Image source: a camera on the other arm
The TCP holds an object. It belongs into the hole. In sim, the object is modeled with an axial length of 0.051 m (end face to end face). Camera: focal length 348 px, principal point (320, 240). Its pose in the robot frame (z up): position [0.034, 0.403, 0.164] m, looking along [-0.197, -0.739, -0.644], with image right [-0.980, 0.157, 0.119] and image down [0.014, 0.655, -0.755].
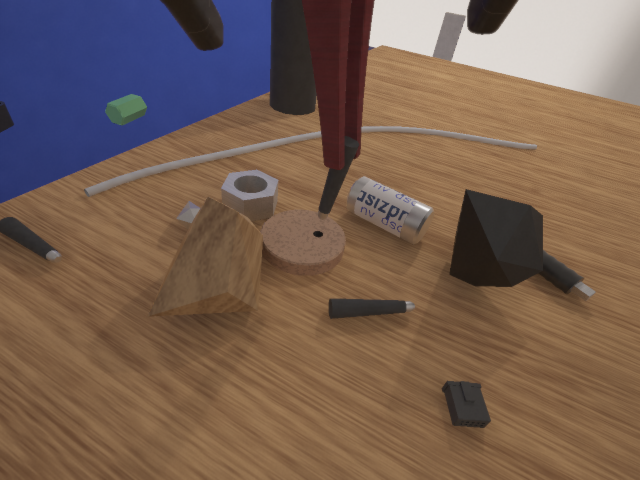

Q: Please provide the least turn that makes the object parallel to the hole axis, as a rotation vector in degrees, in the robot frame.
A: [3, 8, 0]
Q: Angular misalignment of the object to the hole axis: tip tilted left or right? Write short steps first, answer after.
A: Tip at (321, 217)
50 mm back along its center line: (347, 143)
If it were straight, that would be at (333, 139)
The difference has a component of 14.7 px right
At about 1.97 px/mm, that's 14.7 / 1.97 = 7.5 mm
Its upper end leans asin(7.5 / 50) = 9° that way, so its tip points left
=> Left
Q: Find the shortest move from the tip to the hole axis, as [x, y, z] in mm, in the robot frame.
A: [-4.1, -18.8, 0.0]
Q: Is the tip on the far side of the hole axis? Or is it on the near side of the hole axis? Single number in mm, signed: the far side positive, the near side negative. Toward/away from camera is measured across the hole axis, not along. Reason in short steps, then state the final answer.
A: Tip at (321, 217), hole at (318, 234)
Gap along the axis ≈ 28.7 mm
Pushed straight in, it lands at (316, 252)
Its miss has a component of 18.6 px to the near side
Scale that way ≈ 0.97 px/mm
Offset = 18.6 / 0.97 = 19.2 mm
=> -19.2
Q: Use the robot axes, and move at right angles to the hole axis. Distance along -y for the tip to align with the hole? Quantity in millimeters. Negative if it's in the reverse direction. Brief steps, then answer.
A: Move right ≈ -0.7 mm, along [-0.97, 0.25, 0.00]
Move to the far side ≈ 19.3 mm, along [-0.25, -0.97, 0.00]
y: -0.7 × 0.25 + 19.3 × -0.97 = -18.9 mm
=> 18.9
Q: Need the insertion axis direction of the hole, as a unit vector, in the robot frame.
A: [0.00, 0.00, -1.00]
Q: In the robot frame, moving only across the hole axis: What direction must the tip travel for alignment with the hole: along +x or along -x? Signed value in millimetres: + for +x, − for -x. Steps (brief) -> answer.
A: Move right ≈ -0.7 mm, along [-0.97, 0.25, 0.00]
Move to the far side ≈ 19.3 mm, along [-0.25, -0.97, 0.00]
x: -0.7 × -0.97 + 19.3 × -0.25 = -4.1 mm
=> -4.1
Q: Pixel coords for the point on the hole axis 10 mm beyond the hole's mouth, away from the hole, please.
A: (319, 222)
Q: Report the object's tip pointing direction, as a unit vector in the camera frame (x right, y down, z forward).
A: [-0.26, 0.72, 0.64]
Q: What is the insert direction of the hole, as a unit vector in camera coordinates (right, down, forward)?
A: [-0.12, 0.76, 0.64]
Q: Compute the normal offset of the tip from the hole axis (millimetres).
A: 19.3 mm
